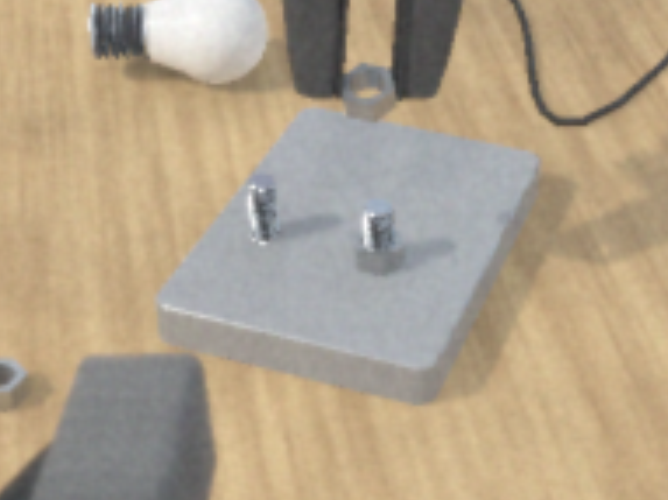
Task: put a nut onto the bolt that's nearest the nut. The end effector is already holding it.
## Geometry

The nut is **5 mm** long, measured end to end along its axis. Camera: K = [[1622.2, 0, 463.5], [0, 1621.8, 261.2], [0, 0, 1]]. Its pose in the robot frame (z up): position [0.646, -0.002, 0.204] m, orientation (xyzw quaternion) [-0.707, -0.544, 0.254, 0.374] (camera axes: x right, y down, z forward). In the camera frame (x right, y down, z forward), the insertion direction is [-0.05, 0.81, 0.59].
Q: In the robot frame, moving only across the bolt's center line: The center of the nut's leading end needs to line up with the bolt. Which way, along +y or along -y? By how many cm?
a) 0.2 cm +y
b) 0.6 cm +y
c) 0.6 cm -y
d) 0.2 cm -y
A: a

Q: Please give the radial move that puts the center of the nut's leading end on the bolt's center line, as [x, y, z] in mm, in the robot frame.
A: [0.1, 2.1, 0.0]

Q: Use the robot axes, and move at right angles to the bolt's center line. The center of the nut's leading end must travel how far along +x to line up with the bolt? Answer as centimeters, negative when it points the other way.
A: 0.0

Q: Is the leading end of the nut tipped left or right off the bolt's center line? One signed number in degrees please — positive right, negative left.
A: 6

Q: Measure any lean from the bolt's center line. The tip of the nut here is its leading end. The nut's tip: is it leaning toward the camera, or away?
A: away

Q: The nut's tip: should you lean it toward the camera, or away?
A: toward

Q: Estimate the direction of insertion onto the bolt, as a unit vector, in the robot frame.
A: [0.00, 0.00, -1.00]
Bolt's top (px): (378, 206)
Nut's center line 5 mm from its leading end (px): (366, 84)
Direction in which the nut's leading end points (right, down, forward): [0.06, 0.59, 0.80]
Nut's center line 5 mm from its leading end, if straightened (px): (370, 79)
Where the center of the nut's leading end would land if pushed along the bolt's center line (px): (367, 207)
